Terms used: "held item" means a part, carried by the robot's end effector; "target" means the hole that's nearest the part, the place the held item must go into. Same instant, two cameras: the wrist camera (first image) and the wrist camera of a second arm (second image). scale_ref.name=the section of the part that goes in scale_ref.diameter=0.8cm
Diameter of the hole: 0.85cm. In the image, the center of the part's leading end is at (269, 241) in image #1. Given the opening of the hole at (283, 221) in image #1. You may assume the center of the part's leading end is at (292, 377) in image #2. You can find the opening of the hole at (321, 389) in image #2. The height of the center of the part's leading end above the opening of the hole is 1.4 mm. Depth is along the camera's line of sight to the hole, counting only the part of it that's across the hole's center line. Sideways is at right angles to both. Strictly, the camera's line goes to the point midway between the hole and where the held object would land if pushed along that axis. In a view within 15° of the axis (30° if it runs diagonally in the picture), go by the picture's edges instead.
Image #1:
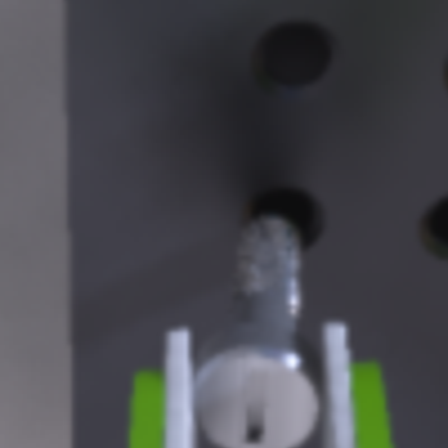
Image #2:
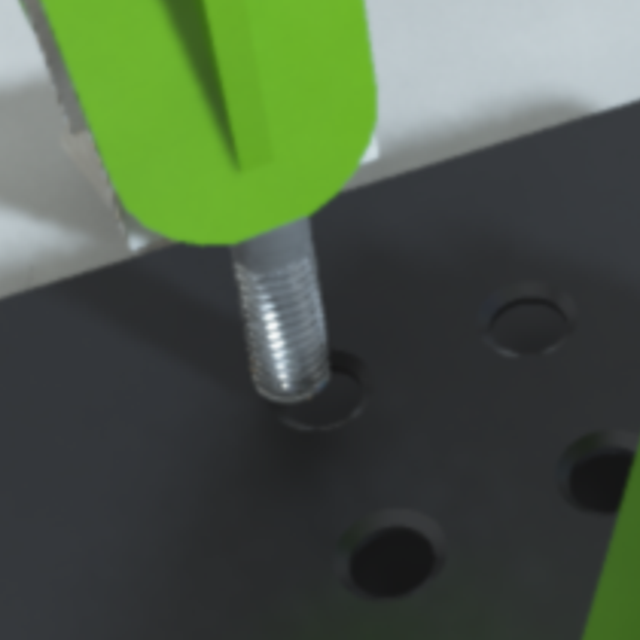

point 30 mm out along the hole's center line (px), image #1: (292, 369)
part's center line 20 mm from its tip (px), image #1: (262, 326)
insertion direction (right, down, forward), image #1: [-0.01, -0.66, 0.75]
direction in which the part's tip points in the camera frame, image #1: [0.06, -0.59, 0.81]
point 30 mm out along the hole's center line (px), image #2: (269, 184)
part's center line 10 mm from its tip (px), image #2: (281, 306)
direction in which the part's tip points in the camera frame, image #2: [-0.05, 0.76, 0.65]
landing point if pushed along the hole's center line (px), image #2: (294, 386)
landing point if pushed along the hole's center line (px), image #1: (269, 235)
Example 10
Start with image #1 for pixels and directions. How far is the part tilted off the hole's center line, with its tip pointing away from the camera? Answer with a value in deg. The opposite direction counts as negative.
5
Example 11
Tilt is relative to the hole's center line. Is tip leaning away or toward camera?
away
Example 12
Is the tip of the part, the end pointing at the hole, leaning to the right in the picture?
Yes
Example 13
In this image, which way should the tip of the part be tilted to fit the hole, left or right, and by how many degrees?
Left, 4 degrees
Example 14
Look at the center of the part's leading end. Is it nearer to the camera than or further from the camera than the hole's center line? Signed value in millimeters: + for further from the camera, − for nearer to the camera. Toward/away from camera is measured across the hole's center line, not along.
2.2
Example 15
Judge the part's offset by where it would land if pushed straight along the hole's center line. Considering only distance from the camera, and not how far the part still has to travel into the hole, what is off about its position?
It is too far from the camera
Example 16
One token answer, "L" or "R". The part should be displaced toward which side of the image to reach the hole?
R
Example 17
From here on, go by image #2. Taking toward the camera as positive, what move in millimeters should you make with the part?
1.3 mm
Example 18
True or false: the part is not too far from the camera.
False
